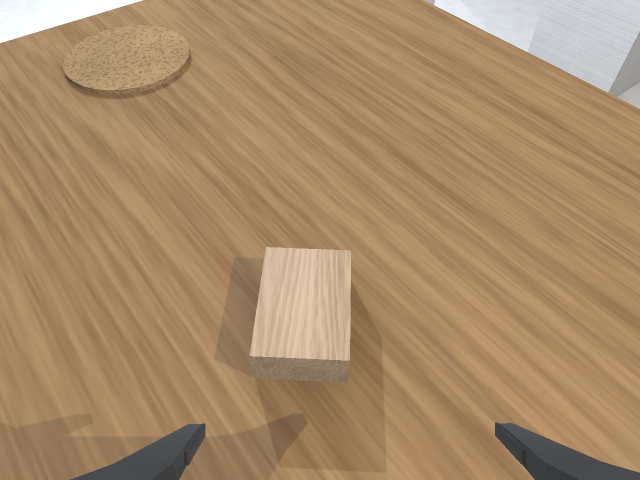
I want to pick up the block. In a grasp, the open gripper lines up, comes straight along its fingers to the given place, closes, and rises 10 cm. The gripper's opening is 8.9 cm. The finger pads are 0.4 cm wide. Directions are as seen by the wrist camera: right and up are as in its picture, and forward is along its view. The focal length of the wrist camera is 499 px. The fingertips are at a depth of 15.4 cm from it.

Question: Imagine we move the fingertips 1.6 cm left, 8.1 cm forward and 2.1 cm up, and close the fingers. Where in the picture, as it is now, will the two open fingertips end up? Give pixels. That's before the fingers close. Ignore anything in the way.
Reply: [210, 318] and [400, 318]

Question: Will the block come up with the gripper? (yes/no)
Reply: no

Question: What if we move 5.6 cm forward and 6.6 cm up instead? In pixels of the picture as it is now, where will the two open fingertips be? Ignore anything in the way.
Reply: [236, 221] and [448, 220]

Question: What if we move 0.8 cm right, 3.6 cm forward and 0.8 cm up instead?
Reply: [247, 372] and [482, 372]

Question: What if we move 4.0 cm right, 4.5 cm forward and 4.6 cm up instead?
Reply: [332, 271] and [556, 271]
